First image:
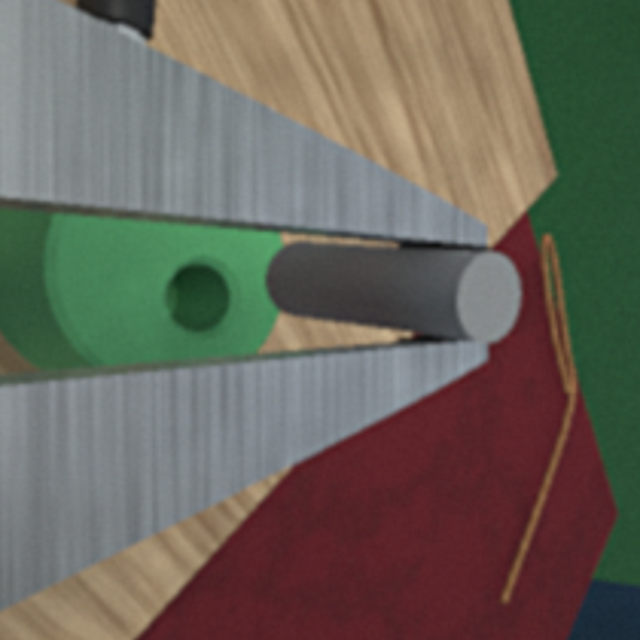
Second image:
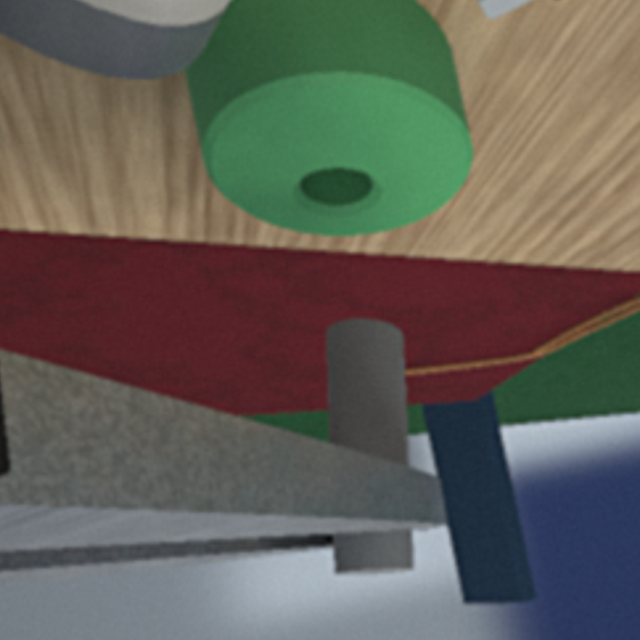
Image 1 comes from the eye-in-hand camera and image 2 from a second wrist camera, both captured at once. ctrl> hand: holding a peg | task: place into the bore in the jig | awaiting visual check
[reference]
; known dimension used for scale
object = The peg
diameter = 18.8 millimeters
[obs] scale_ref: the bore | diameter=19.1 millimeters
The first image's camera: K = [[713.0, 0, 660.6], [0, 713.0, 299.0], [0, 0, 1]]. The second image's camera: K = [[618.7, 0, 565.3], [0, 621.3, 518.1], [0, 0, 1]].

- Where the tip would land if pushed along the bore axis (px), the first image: [176, 279]
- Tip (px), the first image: [302, 279]
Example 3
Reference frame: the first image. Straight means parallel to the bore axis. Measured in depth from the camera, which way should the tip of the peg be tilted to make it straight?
Toward the camera
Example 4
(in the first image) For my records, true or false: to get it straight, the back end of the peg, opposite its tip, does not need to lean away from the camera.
False
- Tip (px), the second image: [365, 335]
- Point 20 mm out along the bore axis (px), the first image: [259, 298]
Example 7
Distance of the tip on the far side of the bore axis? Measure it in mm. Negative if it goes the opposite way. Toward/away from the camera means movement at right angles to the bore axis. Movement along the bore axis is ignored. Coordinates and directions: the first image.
-8
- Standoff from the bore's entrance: 43 mm
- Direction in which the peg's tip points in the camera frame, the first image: [-0.88, -0.08, 0.47]
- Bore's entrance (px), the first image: [204, 297]
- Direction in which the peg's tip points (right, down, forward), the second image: [-0.08, -0.99, 0.13]
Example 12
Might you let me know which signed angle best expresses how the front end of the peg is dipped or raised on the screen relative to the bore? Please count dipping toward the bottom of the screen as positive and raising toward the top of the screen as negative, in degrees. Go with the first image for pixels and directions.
-4°
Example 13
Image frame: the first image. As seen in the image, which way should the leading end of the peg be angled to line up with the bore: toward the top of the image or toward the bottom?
bottom
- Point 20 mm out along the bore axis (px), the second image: [353, 265]
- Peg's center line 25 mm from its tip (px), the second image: [369, 429]
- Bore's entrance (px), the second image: [338, 193]
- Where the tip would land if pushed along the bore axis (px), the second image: [331, 173]
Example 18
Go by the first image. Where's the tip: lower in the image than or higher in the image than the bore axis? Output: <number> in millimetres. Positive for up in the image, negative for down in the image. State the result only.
5
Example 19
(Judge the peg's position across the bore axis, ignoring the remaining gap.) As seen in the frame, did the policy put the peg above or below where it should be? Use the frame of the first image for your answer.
Above
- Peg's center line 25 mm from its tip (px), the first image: [371, 285]
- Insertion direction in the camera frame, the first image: [-0.94, 0.00, 0.33]
